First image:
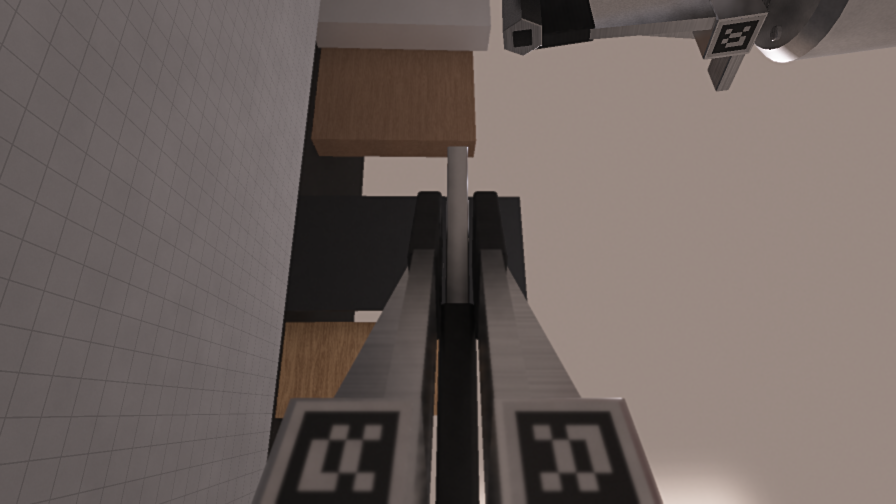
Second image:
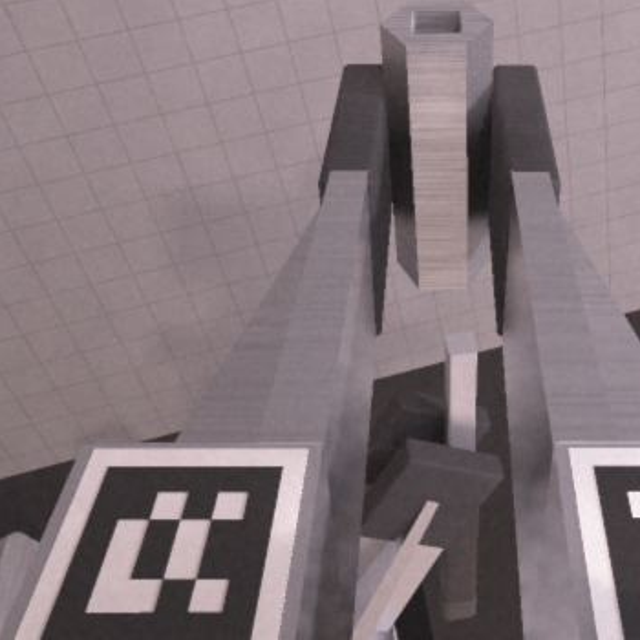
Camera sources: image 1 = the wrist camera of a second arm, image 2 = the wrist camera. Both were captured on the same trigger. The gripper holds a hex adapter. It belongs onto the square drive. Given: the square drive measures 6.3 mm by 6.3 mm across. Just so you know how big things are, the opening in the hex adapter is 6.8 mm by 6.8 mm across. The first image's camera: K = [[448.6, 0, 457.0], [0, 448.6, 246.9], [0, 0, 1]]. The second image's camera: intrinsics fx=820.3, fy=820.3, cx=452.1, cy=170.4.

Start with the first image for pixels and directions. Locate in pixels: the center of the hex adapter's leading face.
[522, 38]
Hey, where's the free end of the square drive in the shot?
[457, 153]
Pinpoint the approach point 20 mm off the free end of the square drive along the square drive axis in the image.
[457, 107]
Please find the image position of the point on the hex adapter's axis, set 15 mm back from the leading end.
[521, 10]
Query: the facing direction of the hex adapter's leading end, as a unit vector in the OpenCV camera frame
[-0.03, 0.90, -0.44]
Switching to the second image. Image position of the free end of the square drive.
[460, 343]
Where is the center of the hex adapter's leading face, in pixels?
[443, 262]
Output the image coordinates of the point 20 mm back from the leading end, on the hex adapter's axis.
[440, 166]
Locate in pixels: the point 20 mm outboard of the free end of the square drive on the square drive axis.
[461, 276]
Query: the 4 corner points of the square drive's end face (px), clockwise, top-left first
[444, 335], [472, 331], [477, 352], [449, 356]
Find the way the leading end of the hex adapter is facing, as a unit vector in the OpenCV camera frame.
[0.01, 0.80, 0.60]
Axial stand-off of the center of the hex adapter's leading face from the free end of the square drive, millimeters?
45.0 mm
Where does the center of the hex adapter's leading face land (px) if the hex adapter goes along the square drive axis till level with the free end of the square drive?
[443, 432]
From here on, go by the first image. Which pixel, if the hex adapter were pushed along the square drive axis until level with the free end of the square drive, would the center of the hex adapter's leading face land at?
[532, 136]
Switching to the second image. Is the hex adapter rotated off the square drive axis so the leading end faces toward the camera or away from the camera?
Away
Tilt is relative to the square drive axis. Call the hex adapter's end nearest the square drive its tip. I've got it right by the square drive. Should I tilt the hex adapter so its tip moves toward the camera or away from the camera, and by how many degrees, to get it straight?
Tip toward the camera, 2°
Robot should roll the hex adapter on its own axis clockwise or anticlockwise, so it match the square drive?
anticlockwise
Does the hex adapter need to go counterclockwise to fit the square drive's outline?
Yes
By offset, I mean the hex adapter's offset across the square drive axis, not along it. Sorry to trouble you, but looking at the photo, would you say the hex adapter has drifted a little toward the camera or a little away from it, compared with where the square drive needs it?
toward
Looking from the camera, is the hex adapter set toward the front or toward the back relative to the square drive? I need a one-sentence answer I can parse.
It is set toward the front.
